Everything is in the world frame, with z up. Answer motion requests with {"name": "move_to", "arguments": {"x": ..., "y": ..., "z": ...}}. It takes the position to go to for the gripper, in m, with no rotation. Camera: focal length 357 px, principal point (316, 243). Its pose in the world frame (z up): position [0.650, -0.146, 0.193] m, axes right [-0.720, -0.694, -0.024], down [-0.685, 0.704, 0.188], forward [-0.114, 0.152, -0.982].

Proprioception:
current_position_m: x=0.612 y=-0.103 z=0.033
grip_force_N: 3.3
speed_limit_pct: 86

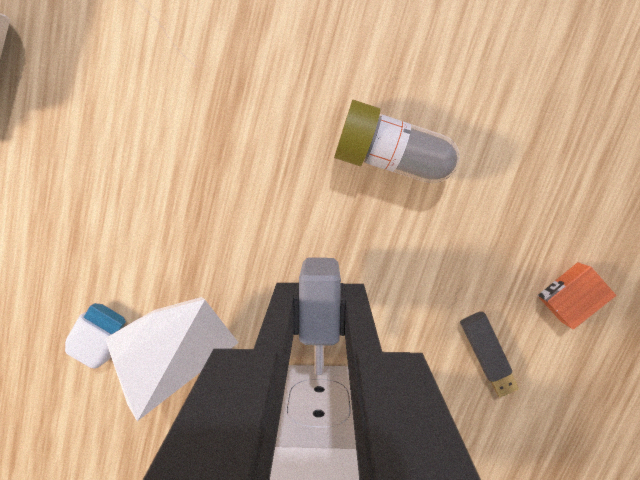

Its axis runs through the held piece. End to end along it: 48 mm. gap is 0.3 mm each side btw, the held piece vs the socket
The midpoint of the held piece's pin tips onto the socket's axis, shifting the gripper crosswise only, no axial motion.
{"name": "move_to", "arguments": {"x": 0.612, "y": -0.103, "z": 0.033}}
